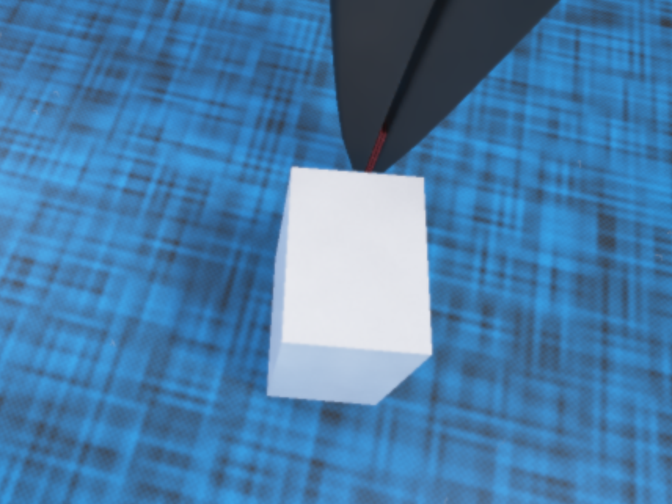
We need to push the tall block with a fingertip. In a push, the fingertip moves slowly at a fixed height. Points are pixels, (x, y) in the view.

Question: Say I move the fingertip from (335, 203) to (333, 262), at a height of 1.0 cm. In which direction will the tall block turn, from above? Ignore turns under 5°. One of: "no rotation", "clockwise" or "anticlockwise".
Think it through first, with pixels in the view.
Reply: In the view, it goes mostly down.
The center of mass is at (337, 297). Projected to the push's height, it's at (327, 319).
The push's line passes through the center of mass.
Pushing down, through the center of mass, slides it with almost no turn.
Answer: no rotation
